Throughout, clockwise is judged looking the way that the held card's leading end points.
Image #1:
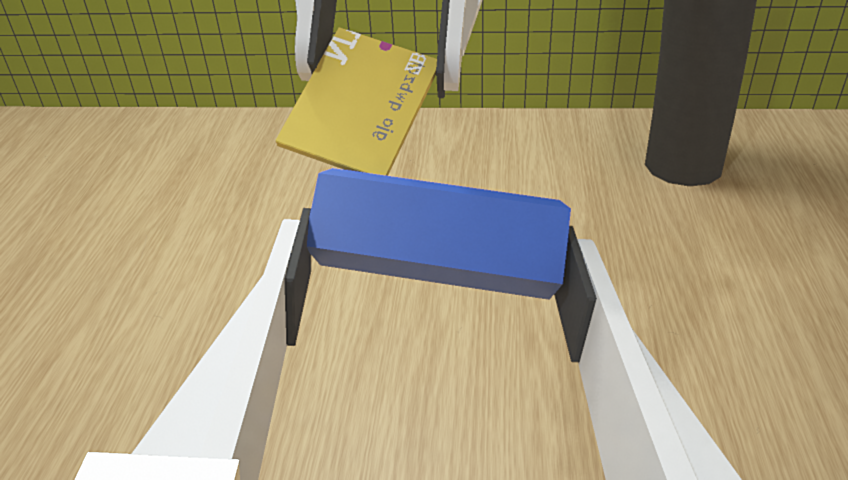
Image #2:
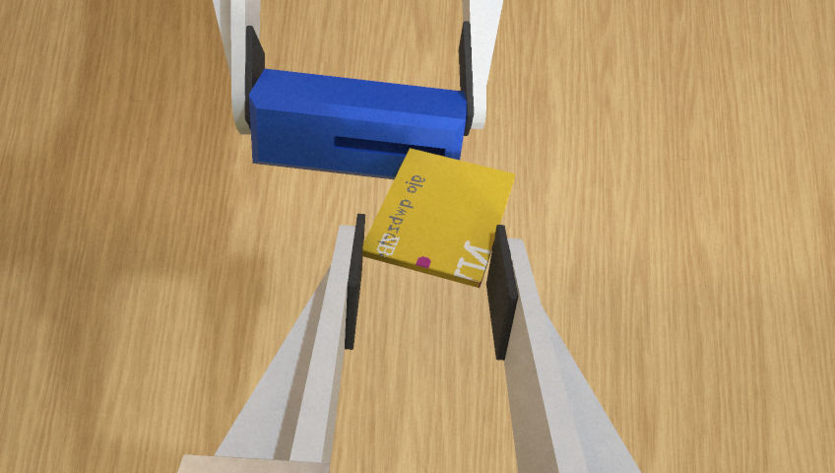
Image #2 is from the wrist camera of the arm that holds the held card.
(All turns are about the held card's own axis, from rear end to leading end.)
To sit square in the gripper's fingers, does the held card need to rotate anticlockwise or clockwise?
Clockwise
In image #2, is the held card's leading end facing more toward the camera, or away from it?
Away
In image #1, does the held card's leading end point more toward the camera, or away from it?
Toward
